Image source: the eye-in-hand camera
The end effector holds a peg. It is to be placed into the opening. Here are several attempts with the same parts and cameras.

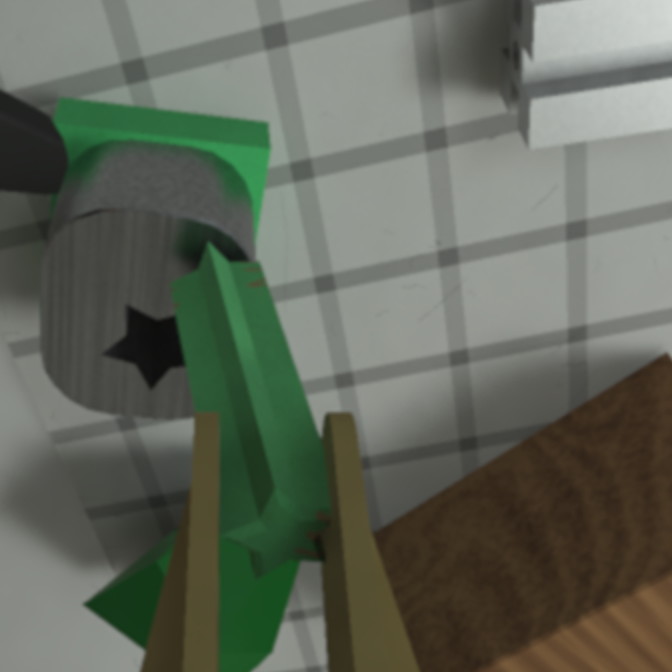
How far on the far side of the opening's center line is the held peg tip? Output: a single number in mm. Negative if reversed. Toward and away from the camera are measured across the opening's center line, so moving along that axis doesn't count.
-13.0

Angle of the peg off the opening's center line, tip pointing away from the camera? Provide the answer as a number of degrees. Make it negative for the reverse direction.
2

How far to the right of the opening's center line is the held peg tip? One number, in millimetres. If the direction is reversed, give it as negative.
8.7

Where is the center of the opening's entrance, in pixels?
(155, 345)

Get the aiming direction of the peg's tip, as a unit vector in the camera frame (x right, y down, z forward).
[-0.14, -0.65, 0.75]

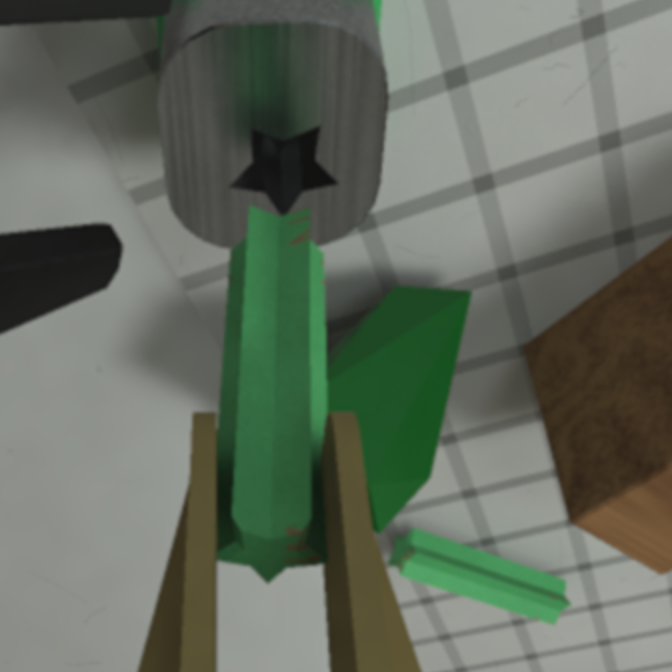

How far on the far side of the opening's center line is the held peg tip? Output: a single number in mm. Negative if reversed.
1.7

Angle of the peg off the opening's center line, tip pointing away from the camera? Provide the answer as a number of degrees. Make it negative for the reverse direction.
0

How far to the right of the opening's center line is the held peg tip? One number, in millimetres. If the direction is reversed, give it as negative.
-1.4

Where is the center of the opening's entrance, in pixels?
(283, 169)

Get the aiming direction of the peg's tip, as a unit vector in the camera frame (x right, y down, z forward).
[0.05, -0.78, 0.62]
